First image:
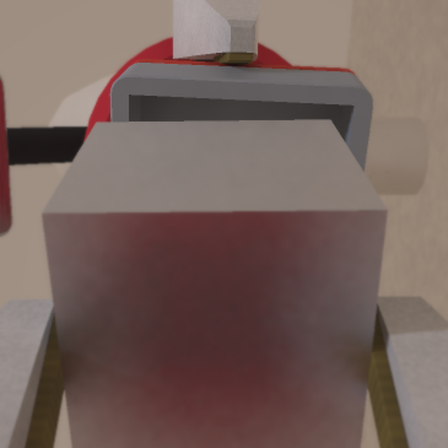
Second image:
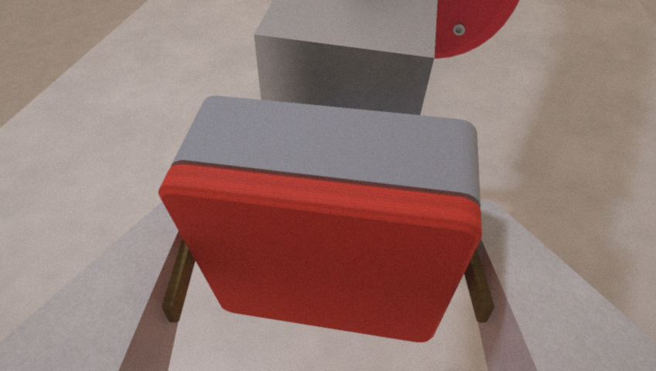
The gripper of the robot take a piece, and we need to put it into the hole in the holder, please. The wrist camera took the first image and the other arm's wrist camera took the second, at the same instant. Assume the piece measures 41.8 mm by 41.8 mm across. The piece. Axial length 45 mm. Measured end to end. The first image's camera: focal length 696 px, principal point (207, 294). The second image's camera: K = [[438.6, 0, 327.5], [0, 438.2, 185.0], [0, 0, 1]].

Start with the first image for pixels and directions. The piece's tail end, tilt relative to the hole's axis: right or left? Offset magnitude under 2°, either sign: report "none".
right
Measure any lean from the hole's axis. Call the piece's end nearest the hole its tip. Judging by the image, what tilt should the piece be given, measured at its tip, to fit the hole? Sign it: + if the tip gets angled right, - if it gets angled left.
3°
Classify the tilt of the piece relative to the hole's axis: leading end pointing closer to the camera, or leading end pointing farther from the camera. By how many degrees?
closer, 1°
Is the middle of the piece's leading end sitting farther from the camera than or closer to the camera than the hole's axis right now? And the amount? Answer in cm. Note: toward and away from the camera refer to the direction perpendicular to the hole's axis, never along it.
closer, 0.28 cm
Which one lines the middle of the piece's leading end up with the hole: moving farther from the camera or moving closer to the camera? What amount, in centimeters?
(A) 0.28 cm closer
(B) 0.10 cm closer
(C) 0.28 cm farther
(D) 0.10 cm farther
C
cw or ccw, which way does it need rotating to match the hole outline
cw
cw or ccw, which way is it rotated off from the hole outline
ccw
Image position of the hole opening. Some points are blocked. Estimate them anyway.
(234, 207)
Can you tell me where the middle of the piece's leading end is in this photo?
(214, 229)
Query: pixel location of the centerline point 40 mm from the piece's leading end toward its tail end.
(215, 337)
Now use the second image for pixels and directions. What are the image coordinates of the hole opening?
(336, 191)
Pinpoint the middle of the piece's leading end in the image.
(338, 116)
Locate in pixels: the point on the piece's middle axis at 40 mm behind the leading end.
(359, 36)
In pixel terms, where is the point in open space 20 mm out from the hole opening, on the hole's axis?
(347, 132)
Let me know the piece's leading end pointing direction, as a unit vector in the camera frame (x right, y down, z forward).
[-0.19, 0.75, -0.64]
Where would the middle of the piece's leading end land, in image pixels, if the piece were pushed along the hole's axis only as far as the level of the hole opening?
(323, 180)
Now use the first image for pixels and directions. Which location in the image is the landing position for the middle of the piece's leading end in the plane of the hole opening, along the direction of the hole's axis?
(219, 193)
